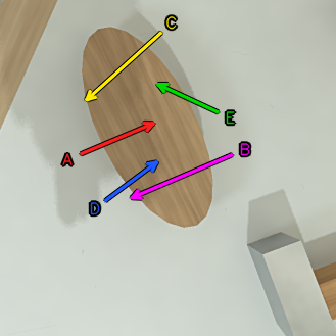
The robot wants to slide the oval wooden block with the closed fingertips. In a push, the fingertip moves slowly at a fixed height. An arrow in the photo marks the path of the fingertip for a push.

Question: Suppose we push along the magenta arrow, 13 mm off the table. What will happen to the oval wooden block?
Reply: It slides, and turns clockwise by about 45° (seen from above).

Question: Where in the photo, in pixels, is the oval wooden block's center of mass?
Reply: [145, 126]
